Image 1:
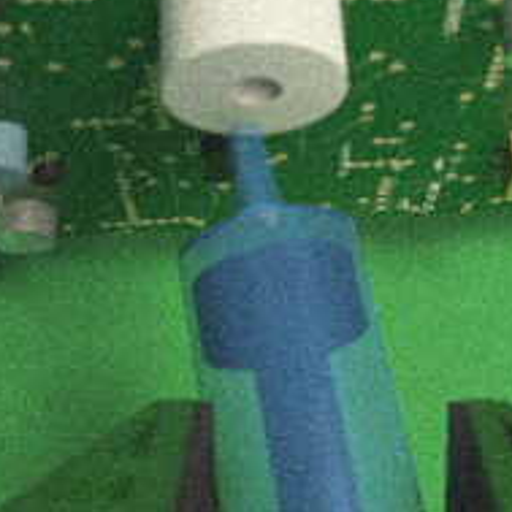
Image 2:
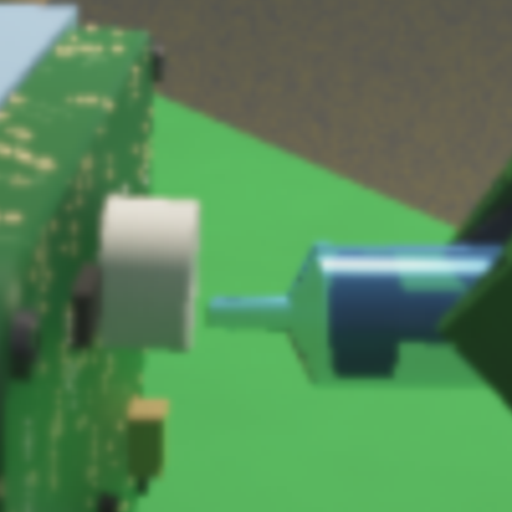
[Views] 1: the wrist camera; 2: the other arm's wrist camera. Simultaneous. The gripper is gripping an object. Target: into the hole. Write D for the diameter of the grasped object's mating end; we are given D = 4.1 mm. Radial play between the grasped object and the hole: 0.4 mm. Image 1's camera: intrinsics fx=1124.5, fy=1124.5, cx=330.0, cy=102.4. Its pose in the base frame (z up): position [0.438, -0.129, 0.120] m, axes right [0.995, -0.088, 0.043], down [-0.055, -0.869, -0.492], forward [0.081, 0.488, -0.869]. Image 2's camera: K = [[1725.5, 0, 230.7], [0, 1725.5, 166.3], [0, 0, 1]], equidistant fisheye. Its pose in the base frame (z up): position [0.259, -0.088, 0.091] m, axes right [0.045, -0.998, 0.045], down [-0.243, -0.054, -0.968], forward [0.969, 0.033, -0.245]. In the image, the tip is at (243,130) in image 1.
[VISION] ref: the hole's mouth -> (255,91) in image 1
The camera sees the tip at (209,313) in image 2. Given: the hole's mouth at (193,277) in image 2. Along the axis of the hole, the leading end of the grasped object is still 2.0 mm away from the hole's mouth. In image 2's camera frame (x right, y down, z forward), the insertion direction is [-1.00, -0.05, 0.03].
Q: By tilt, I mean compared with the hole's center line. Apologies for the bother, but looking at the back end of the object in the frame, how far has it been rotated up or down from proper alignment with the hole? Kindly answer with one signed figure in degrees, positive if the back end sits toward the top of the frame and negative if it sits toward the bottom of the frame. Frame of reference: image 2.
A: +2°
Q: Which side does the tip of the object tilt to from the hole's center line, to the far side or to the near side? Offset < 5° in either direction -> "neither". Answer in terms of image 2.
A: near side
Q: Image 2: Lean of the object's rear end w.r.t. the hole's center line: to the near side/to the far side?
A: far side
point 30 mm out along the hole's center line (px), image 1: (277,430)
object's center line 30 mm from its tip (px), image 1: (310,460)
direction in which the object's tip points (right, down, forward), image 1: [-0.21, -0.86, 0.47]
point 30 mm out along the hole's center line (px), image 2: (465,292)
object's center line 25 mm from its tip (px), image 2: (432,316)
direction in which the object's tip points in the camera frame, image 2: [-1.00, -0.03, -0.09]
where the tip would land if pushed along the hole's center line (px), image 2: (191,312)
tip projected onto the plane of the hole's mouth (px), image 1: (242,111)
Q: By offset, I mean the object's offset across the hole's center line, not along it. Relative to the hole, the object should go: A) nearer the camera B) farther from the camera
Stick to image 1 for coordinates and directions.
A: A
